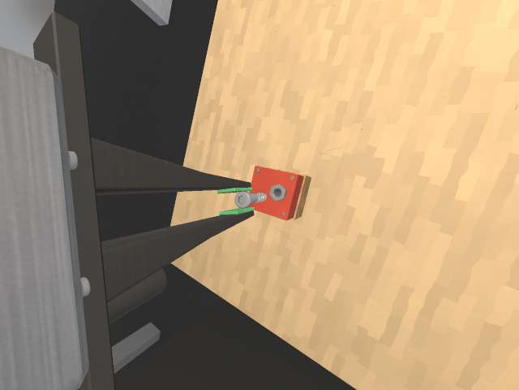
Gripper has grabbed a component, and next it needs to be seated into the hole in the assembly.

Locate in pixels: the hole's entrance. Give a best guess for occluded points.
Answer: [277, 192]

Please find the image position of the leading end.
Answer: [263, 196]

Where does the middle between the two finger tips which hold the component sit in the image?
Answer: [245, 199]

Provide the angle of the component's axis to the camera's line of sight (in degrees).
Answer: 20.7

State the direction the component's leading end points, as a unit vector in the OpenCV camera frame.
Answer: [0.41, -0.04, 0.91]

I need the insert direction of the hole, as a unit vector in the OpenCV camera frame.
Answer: [0.46, 0.00, 0.89]

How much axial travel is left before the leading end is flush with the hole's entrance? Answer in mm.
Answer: Hard to tell from this far: about 30 to 53 mm. A closer look would help.

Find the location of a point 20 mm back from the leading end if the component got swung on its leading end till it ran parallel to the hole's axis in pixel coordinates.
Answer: [253, 197]

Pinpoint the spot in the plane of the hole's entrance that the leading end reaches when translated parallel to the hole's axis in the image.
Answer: [279, 196]

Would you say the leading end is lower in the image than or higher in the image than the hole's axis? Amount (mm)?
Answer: 4.2 mm lower

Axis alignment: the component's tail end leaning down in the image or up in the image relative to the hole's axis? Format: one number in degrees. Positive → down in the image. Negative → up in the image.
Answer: 2.2
